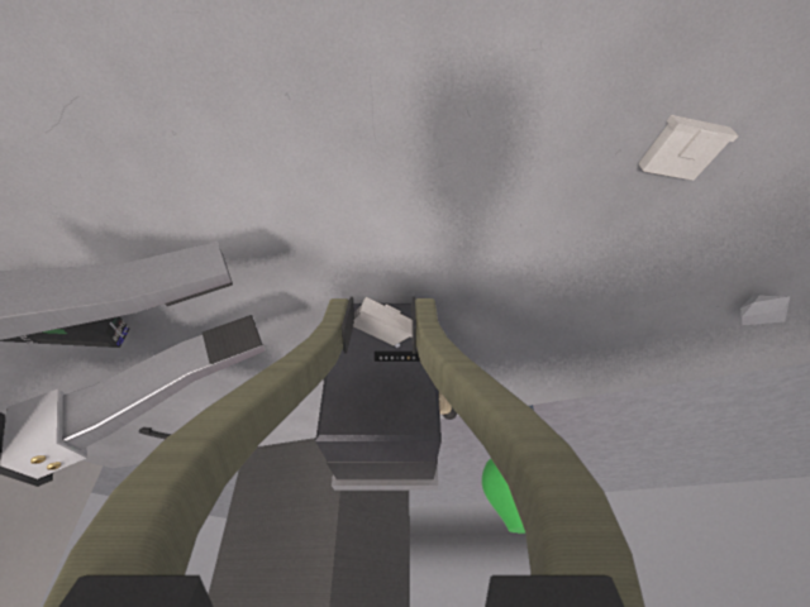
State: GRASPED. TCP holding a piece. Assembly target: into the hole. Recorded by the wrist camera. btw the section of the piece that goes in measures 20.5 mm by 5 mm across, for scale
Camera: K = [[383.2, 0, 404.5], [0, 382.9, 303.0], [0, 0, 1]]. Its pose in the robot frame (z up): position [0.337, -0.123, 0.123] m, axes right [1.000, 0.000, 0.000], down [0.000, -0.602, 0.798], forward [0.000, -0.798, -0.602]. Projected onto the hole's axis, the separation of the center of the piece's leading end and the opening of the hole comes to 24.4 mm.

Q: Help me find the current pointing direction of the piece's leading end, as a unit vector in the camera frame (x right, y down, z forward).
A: [-0.42, 0.32, 0.85]
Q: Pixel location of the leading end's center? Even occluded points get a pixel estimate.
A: [373, 329]
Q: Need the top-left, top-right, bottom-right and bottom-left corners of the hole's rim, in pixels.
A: [374, 350], [420, 350], [420, 361], [373, 361]
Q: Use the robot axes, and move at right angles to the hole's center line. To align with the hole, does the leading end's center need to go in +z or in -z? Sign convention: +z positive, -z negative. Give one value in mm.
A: -1.8
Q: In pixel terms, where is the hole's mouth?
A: [397, 356]
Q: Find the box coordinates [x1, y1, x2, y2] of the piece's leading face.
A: [348, 313, 397, 345]
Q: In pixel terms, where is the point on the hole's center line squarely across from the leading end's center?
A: [396, 326]
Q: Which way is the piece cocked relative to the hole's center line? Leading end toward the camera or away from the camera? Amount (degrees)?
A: away, 18.4°
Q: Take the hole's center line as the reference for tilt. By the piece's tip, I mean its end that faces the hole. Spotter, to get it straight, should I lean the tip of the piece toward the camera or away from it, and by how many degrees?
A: Toward the camera, 18.4°
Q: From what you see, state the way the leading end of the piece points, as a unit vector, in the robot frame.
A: [-0.42, -0.87, -0.25]
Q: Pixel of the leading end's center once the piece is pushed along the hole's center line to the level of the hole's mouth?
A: [377, 359]
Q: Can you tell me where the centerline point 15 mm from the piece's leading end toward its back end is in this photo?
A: [388, 318]
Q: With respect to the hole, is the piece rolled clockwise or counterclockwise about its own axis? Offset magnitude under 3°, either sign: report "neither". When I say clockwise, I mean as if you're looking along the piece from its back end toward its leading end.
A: clockwise
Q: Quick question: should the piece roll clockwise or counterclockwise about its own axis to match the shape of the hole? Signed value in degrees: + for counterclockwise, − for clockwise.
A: 14.7
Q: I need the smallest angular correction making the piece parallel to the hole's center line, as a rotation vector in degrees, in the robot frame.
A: [-15, 0, 25]
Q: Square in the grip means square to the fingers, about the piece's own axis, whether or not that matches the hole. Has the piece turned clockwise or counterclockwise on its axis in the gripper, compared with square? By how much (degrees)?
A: clockwise, 18.3°
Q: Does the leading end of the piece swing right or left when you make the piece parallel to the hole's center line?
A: right
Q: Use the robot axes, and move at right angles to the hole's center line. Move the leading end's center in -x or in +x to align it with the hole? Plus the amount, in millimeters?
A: +x, 9.0 mm
